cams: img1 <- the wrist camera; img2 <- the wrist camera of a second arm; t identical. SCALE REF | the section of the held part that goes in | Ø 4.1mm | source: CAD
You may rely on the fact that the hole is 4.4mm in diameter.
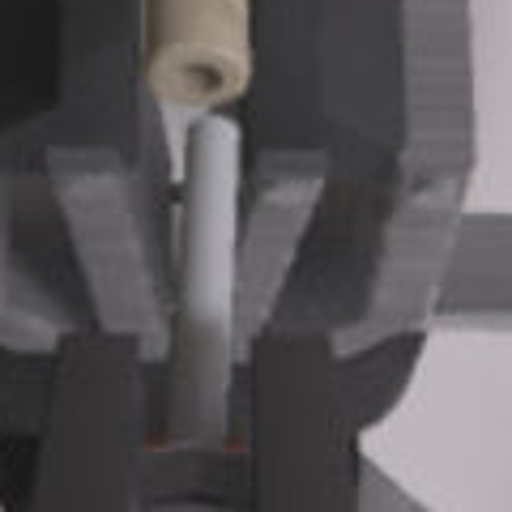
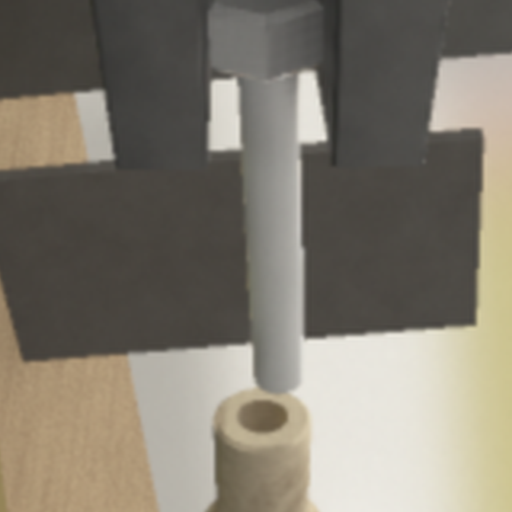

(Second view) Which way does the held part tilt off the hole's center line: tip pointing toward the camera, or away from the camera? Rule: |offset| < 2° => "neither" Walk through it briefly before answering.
Tip at (278, 381)
30 mm back along its center line: (265, 28)
If it were straight, that would be at (283, 24)
The difference has a component of 3.5 px toward the camera
At about 7.11 px/mm, that's 3.5 / 7.11 = 0.5 mm
Its rear end leans asin(0.5 / 30) = 1° that way, so its tip points away from the camera
Answer: neither
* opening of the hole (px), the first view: (195, 79)
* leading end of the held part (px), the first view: (211, 126)
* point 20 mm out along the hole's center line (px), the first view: (192, 304)
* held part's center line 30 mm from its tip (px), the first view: (193, 485)
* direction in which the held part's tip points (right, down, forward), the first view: [0.04, -0.92, 0.39]
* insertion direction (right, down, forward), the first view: [0.00, -0.91, 0.41]
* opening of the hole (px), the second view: (262, 416)
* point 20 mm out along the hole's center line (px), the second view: (262, 209)
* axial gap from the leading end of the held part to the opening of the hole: 4.1 mm
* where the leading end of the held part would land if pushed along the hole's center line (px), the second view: (278, 419)
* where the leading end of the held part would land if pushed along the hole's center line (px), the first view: (212, 82)

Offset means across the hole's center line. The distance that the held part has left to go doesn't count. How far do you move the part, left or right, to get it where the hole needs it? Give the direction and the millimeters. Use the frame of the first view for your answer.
1.4 mm left

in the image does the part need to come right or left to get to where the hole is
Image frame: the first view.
left
